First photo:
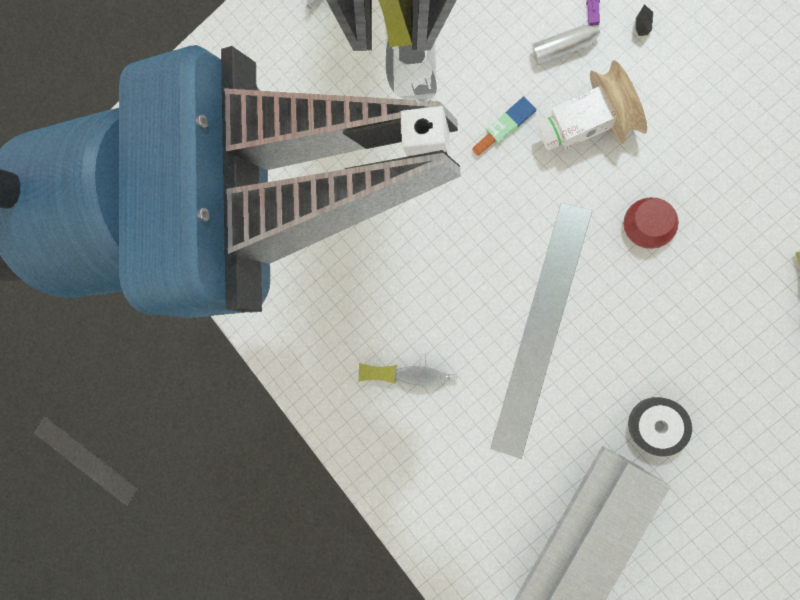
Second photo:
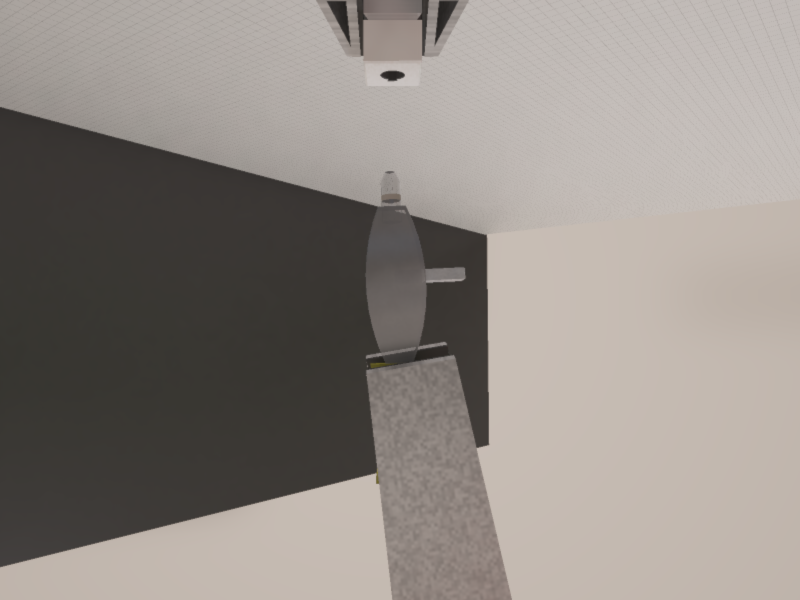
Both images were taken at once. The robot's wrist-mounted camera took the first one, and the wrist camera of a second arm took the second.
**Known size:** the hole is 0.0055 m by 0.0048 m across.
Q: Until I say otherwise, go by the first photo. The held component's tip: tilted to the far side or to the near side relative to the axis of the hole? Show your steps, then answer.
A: If it were straight, the held component would be seen about 24° from end-on
It's seen about 26° from end-on
Its back end leans 26 - 24 = 2° to the far side, so its tip points to the near side
=> Near side
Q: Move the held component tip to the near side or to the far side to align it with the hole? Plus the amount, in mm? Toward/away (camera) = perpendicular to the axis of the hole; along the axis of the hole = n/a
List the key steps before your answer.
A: The first photo: tip at (424, 101), hole at (422, 126)
The second photo: tip at (389, 172), hole at (392, 75)
Let g be the gap along the axis, d the offset away from the first photo's camera, and s the offset to the right in the first photo
s ≈ 3.1 mm
In the first photo it looks 5.9 mm out along the axis: 0.37 g + 0.93 d - 0.02 s = 5.9
In the second photo it looks 19.7 mm out along the axis: 0.93 g - 0.1 d + 0.35 s = 19.7
Solving: g = 19.9 mm, d = -1.5 mm
=> Far side, 1.5 mm
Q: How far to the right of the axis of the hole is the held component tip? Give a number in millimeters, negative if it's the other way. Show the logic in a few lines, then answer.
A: Tip at (424, 101), hole at (422, 126)
Gap along the axis ≈ 19.8 mm
Pushed straight in, it lands at (433, 127)
Its miss has a component of 10.0 px right
Scale that way ≈ 3.27 px/mm
Offset = 10.0 / 3.27 = 3.1 mm
=> 3.1
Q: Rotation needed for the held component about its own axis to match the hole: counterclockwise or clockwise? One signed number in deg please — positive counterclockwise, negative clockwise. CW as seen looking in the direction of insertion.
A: 2
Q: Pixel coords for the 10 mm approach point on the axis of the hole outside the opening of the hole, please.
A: (417, 114)
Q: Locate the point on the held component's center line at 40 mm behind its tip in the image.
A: (400, 22)
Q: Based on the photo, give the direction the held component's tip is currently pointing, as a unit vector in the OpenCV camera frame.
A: [0.18, 0.15, 0.97]
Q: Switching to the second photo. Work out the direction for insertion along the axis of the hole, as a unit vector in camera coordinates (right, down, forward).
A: [0.00, -1.00, 0.05]
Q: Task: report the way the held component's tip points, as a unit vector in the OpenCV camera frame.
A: [-0.05, -1.00, 0.05]
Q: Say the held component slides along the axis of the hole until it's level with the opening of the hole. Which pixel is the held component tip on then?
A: (389, 81)
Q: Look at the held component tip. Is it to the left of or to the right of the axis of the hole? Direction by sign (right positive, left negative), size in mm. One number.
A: -0.6
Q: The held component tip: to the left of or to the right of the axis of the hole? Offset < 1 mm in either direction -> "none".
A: none
